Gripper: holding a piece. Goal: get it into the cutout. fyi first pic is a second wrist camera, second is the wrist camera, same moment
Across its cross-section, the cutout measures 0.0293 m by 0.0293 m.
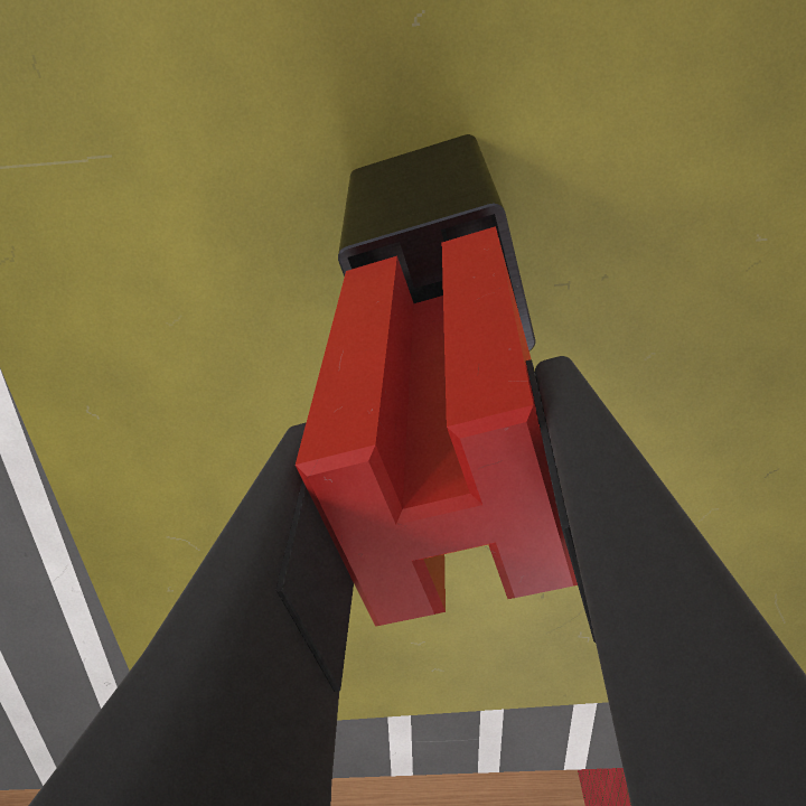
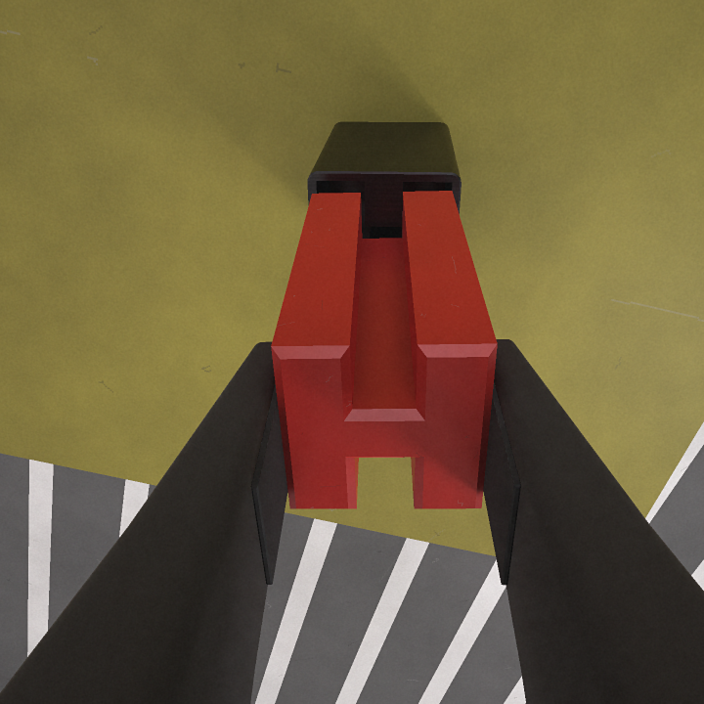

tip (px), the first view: (441,314)
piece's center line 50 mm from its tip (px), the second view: (383,384)
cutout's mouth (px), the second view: (383,245)
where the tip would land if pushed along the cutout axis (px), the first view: (440,302)
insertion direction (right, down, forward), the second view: [0.07, -0.50, 0.86]
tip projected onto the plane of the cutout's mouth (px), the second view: (383,245)
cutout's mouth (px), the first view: (440,302)
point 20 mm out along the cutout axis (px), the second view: (379,282)
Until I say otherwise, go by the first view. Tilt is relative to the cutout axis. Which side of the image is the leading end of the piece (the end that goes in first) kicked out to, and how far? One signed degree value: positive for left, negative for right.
-3°
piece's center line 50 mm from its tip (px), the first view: (444,469)
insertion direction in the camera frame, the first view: [-0.02, -0.54, 0.84]
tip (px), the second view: (382,254)
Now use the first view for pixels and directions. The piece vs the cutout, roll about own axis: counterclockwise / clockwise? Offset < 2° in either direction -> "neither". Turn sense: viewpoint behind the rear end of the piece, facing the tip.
neither
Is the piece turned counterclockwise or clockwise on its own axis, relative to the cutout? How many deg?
counterclockwise, 1°
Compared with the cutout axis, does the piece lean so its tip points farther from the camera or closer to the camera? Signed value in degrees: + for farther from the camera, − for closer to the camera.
1
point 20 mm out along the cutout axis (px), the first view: (446,350)
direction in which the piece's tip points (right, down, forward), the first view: [0.03, -0.53, 0.85]
